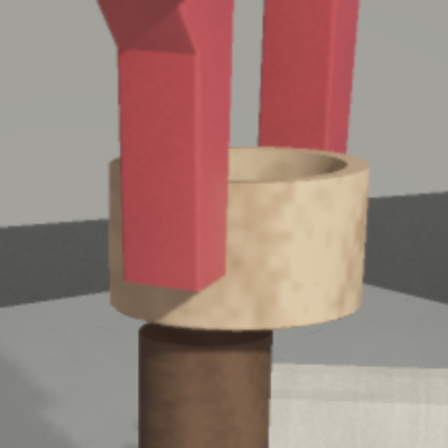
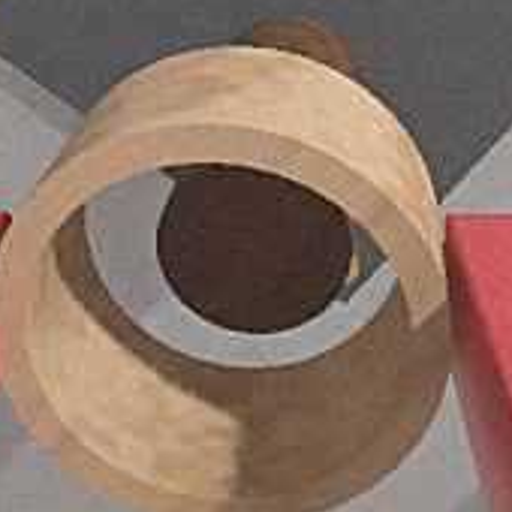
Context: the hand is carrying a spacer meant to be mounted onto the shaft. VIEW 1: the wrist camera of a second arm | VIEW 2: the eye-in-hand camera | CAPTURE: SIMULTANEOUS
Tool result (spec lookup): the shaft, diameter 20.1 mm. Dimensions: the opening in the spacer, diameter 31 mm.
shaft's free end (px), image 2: [253, 249]
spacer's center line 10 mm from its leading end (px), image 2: [231, 281]
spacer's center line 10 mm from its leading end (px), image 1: [236, 232]
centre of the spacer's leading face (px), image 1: [234, 301]
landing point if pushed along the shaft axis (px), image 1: [233, 332]
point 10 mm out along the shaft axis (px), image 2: [242, 299]
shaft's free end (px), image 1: [205, 330]
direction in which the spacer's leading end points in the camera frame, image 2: [0.07, -0.37, 0.93]
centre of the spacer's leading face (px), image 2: [244, 230]
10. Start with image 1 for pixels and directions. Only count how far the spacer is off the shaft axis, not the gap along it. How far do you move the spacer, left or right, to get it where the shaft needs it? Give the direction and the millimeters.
4.2 mm left
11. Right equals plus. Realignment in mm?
-4.2 mm
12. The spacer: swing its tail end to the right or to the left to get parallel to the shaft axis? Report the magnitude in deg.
0.0 deg
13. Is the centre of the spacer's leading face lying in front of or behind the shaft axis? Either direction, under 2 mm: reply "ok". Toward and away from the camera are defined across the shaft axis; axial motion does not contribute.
ok
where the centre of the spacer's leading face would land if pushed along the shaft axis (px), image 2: [249, 209]
